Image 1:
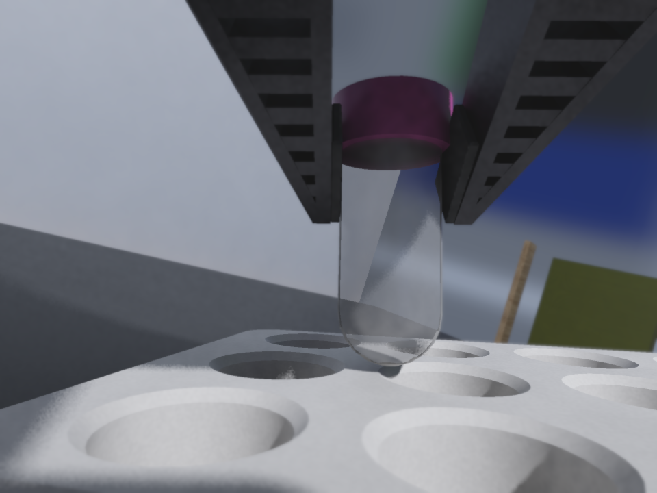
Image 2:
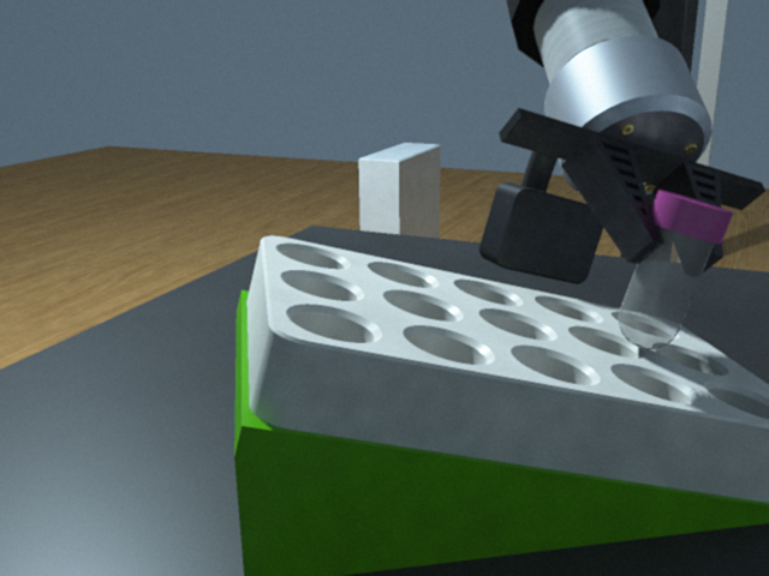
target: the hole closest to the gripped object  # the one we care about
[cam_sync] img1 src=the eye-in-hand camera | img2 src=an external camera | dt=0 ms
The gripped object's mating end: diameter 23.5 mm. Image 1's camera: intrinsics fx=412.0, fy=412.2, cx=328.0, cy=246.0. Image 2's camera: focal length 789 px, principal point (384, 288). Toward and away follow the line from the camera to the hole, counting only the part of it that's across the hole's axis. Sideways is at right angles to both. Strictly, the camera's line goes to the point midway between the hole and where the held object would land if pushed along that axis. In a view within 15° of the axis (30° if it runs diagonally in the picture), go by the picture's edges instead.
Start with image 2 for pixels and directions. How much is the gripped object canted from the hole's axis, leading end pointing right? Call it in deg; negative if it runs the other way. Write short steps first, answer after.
Leading end at (639, 346)
50 mm back along its center line: (685, 227)
If it were straight, that would be at (683, 226)
The difference has a component of 1.9 px right
At about 2.77 px/mm, that's 1.9 / 2.77 = 0.7 mm
Its tail end leans asin(0.7 / 50) = 1° that way, so its leading end points left
Answer: -1
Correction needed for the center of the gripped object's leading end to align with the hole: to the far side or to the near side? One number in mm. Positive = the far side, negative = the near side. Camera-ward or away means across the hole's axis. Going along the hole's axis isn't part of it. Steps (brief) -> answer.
Image 2: leading end at (639, 346), hole at (606, 341)
Image 1: leading end at (388, 364), hole at (450, 376)
Let g be the gap along the axis, d the offset away from image 2's camera, and s the offset to the right in image 2
s ≈ 12.1 mm
In image 2 it looks 2.6 mm out along the axis: 0.97 g + 0.25 d = 2.6
In image 1 it looks 1.3 mm out along the axis: 0.98 g - 0.19 d + 0.09 s = 1.3
Solving: g = 1.3 mm, d = 5.5 mm
Answer: -5.5
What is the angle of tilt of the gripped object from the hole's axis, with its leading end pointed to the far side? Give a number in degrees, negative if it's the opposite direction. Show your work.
If it were straight, the gripped object would be seen about 76° from end-on
It's seen about 77° from end-on
Its tail end leans 77 - 76 = 1° to the far side, so its leading end points to the near side
Answer: -1
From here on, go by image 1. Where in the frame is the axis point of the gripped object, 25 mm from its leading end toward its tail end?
(389, 253)
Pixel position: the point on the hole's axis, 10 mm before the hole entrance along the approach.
(451, 329)
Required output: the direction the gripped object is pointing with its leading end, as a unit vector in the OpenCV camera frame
[-0.02, 1.00, -0.08]
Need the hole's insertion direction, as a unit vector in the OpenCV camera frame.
[-0.04, 1.00, -0.08]
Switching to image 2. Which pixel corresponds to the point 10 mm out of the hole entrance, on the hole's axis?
(614, 318)
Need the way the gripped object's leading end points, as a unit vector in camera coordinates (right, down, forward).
[-0.27, 0.93, 0.26]
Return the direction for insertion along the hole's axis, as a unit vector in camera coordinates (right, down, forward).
[-0.25, 0.93, 0.26]
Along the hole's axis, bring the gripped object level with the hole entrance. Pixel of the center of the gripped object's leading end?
(637, 349)
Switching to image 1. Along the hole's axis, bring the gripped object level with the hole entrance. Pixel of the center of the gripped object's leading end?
(388, 370)
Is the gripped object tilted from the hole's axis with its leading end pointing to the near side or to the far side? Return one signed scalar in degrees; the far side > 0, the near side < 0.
0
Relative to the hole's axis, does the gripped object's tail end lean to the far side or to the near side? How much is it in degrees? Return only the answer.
0°
